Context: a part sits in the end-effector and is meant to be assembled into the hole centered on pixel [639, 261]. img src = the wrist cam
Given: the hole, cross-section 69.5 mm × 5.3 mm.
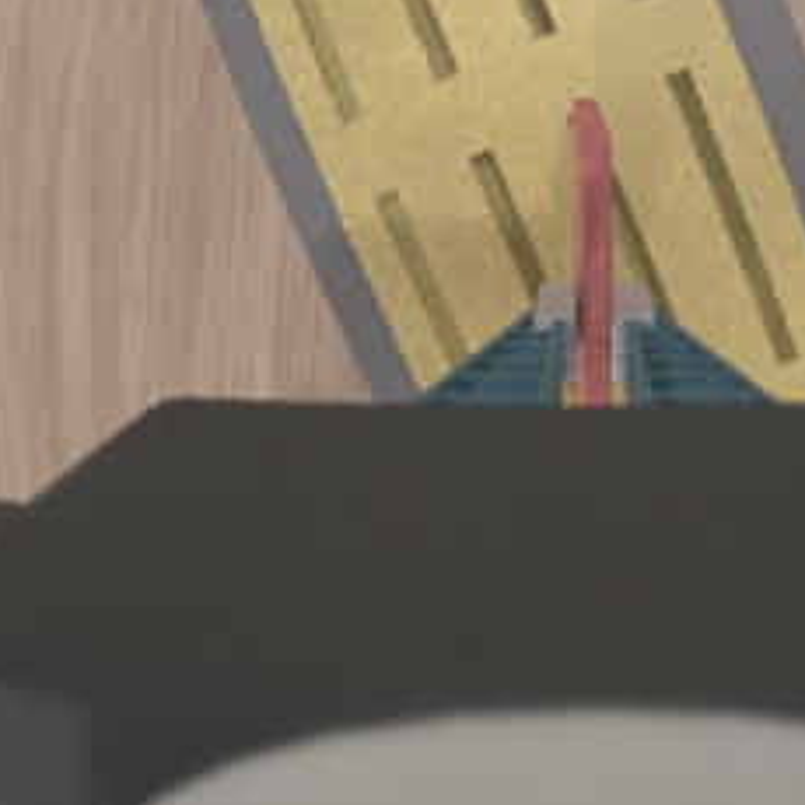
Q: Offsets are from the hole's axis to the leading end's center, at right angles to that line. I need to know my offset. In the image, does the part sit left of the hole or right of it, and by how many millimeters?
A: Left of it, 12 mm
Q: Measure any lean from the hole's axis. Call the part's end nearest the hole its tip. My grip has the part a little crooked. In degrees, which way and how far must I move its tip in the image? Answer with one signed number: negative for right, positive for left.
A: -3°
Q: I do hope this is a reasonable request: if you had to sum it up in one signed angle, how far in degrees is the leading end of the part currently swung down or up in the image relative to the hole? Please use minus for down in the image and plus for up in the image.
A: +7°
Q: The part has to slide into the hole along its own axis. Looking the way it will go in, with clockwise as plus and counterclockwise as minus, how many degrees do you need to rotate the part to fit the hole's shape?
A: -22°
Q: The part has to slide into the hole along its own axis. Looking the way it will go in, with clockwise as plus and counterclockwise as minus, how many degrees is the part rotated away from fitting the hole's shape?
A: +22°
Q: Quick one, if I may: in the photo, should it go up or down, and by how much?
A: Down, 1 mm
